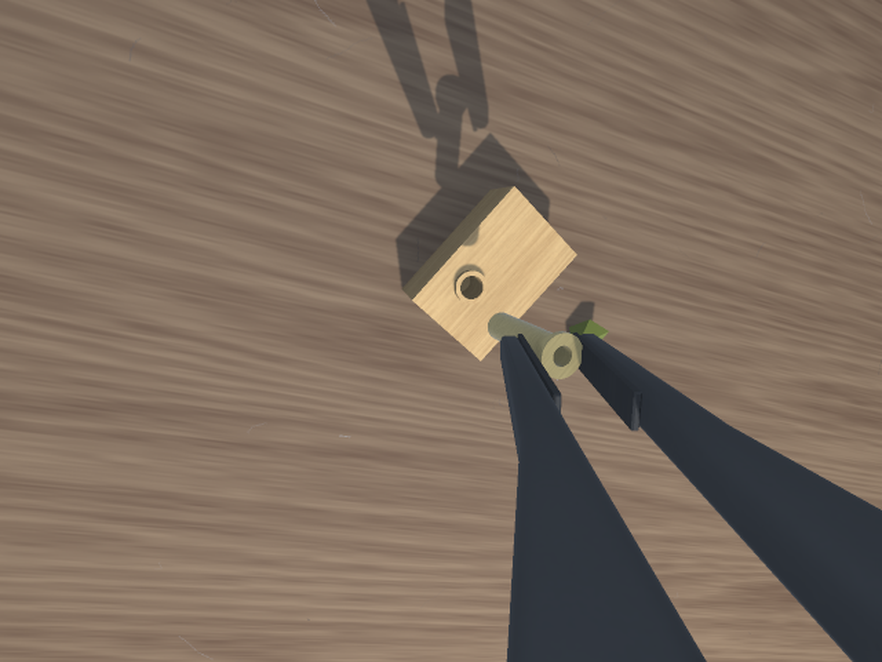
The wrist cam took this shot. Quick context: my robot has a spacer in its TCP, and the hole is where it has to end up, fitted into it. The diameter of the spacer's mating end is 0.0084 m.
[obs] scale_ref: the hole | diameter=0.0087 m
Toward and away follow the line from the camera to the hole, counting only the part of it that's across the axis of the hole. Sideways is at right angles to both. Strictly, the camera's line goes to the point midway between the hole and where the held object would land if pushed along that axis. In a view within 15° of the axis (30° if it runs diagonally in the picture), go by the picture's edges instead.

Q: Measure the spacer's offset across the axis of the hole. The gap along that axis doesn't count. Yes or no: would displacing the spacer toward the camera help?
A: Yes

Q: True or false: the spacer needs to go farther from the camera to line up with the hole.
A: False

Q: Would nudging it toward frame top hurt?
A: No

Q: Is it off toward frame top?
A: No

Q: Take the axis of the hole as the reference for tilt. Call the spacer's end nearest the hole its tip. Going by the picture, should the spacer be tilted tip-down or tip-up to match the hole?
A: tip-up

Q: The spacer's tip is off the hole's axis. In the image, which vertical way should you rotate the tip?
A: Up

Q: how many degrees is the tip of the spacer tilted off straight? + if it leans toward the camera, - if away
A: +5.0°

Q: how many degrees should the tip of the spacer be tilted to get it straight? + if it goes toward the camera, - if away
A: -5.0°
